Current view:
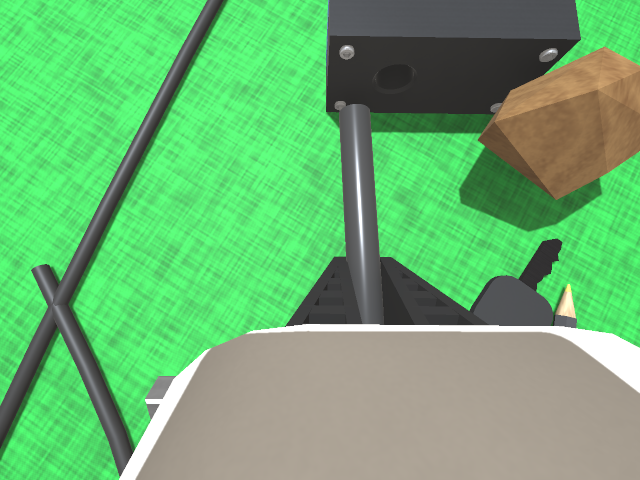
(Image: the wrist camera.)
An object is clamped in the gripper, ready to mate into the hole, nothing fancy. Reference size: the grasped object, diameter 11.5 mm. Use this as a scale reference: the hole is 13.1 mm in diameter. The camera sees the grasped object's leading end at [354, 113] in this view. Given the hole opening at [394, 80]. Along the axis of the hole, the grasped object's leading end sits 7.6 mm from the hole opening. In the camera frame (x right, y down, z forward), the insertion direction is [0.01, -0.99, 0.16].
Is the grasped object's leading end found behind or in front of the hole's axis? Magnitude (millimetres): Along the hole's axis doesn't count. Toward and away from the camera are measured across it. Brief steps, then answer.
Tip at [354, 113], hole at [394, 80]
Gap along the axis ≈ 7.6 mm
Pushed straight in, it lands at [354, 94]
Its miss has a component of 9.6 px away from the viewer
Scale that way ≈ 1.78 px/mm
Offset = 9.6 / 1.78 = 5.4 mm
So: Behind, 5.4 mm
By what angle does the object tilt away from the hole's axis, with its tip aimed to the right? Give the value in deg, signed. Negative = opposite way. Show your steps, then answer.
Tip at [354, 113]
50 mm back along its center line: [362, 247]
If it were straight, that would be at [355, 247]
The difference has a component of 6.5 px to the right
At about 2.94 px/mm, that's 6.5 / 2.94 = 2.2 mm
Its tail end leans asin(2.2 / 50) = 3° that way, so its tip points to the left
So: -3
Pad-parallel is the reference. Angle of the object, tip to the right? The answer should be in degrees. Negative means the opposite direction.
-3
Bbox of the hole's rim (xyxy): [375, 66, 414, 92]
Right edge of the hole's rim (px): [414, 78]
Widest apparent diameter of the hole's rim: 39 px
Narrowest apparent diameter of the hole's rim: 24 px
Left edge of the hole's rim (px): [375, 82]
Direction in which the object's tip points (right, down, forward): [-0.04, -0.99, 0.16]
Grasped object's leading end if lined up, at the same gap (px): [395, 100]
